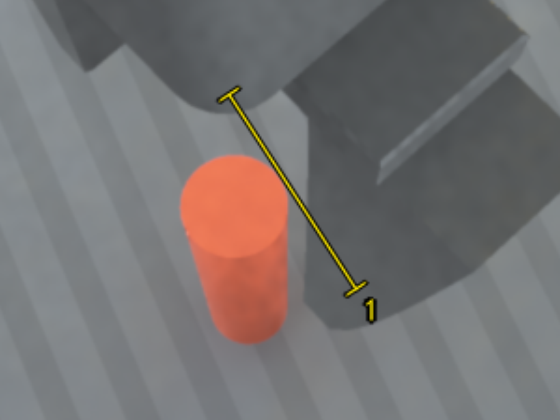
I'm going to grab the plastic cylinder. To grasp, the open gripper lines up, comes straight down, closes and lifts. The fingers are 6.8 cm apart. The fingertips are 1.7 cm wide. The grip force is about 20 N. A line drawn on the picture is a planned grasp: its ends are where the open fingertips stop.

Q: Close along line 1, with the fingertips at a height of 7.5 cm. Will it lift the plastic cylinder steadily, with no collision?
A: No.
